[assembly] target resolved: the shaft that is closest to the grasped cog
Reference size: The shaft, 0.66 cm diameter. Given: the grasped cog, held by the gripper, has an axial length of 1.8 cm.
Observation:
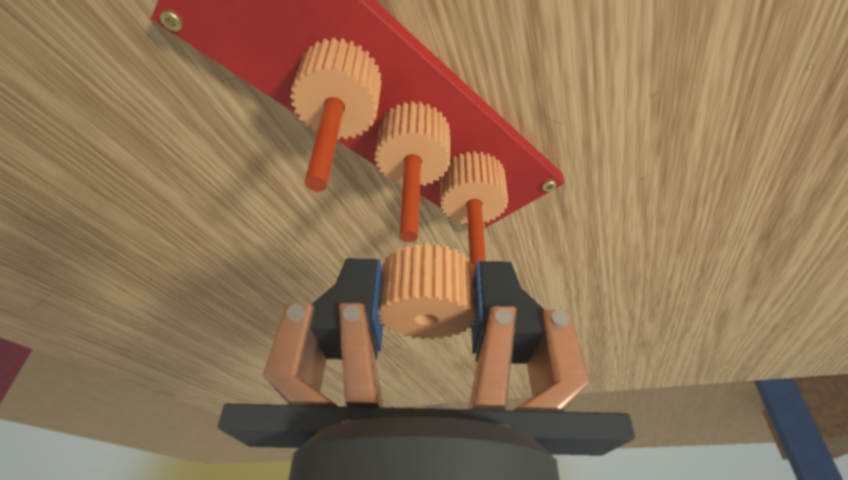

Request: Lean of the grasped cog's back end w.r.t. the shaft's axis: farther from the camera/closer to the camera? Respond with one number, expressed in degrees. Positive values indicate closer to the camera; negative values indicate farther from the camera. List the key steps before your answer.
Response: Leading end at (427, 270)
10 mm back along its center line: (426, 297)
If it were straight, that would be at (426, 297)
The difference has a component of 0.0 px farther from the camera
At about 1.55 px/mm, that's 0.0 / 1.55 = 0.0 mm
Its back end leans asin(0.0 / 10) = 0° that way
So: 0
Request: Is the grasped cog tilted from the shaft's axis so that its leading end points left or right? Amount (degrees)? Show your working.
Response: Leading end at (427, 270)
10 mm back along its center line: (426, 297)
If it were straight, that would be at (426, 297)
The difference has a component of 0.0 px right
At about 3.22 px/mm, that's 0.0 / 3.22 = 0.0 mm
Its back end leans asin(0.0 / 10) = 0° that way
So: 0 degrees
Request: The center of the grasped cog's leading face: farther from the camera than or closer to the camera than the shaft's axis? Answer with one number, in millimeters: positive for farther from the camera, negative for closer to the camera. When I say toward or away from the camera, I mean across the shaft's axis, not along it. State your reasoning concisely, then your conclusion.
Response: Leading end at (427, 270), shaft at (408, 236)
Gap along the axis ≈ 12.7 mm
Pushed straight on, it lands at (428, 238)
Its miss has a component of 1.2 px farther from the camera
Scale that way ≈ 1.74 px/mm
Offset = 1.2 / 1.74 = 0.7 mm
So: +0.7
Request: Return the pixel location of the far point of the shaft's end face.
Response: (408, 242)
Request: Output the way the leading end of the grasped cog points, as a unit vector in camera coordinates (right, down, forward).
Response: [0.02, -0.81, 0.59]
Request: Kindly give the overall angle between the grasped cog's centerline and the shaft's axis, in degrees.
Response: 0
